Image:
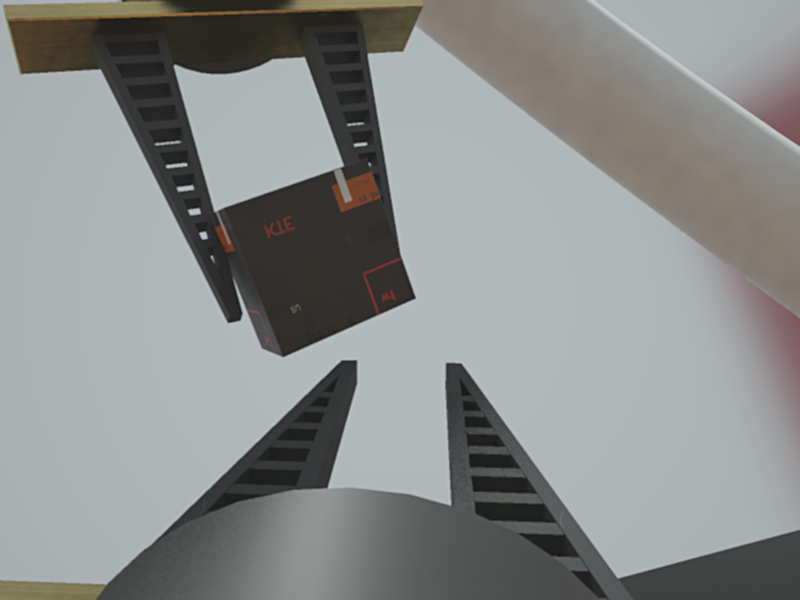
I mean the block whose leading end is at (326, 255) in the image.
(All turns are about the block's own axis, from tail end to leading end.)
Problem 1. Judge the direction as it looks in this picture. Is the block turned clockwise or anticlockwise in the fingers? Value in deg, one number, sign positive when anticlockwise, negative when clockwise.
10.9
